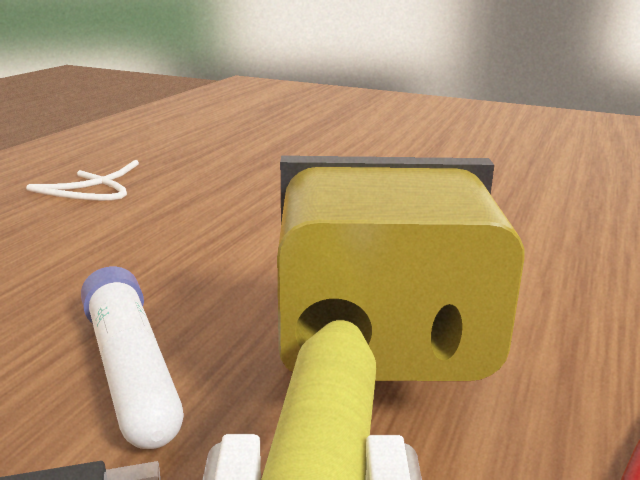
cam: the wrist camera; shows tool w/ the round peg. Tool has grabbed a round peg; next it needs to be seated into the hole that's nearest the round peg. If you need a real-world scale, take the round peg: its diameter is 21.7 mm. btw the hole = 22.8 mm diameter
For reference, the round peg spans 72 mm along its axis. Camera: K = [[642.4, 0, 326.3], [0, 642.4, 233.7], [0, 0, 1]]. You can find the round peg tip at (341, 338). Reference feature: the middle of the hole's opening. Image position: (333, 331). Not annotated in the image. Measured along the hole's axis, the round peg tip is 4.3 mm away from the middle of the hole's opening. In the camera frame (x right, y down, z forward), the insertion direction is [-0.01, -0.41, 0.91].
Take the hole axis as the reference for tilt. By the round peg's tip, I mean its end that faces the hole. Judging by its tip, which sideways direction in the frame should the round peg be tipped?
Left
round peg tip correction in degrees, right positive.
-8
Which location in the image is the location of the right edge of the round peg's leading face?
(362, 339)
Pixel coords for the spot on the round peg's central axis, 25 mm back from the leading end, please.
(330, 393)
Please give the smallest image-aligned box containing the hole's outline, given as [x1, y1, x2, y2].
[295, 298, 372, 363]
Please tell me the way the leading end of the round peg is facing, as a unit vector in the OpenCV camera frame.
[0.13, -0.41, 0.90]
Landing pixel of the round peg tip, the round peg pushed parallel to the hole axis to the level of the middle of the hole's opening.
(341, 330)
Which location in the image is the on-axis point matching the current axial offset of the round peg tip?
(334, 340)
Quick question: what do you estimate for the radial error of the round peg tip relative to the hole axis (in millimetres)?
2.2
